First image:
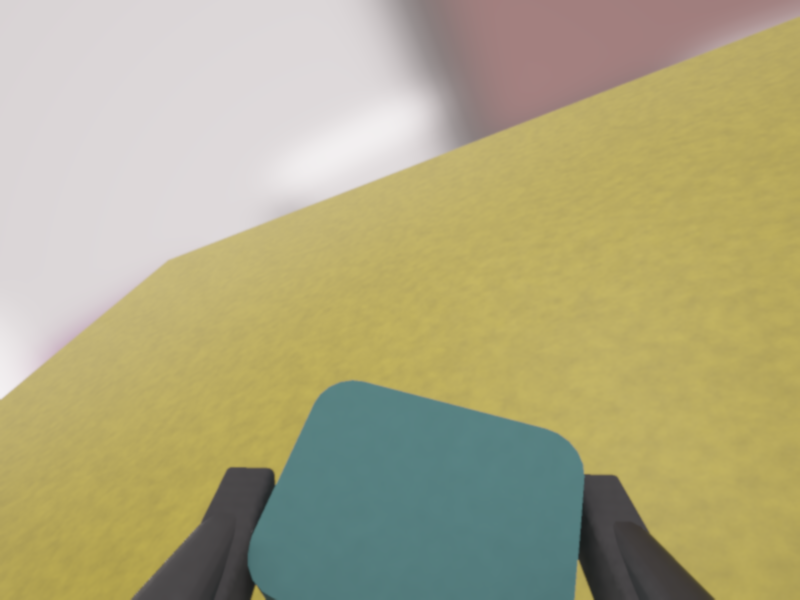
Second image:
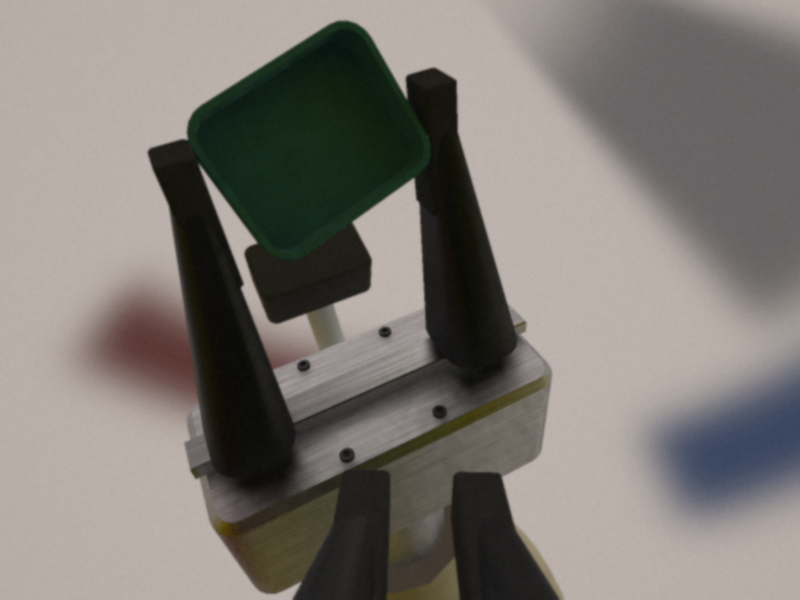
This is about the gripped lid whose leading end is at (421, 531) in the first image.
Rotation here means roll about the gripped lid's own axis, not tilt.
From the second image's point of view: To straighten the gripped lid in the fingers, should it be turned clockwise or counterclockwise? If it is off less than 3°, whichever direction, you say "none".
Clockwise
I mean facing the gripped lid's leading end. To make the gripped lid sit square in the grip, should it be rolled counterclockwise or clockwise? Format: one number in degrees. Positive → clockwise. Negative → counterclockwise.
16
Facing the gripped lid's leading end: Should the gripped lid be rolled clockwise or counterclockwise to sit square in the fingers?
Clockwise
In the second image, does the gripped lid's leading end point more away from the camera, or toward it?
Toward
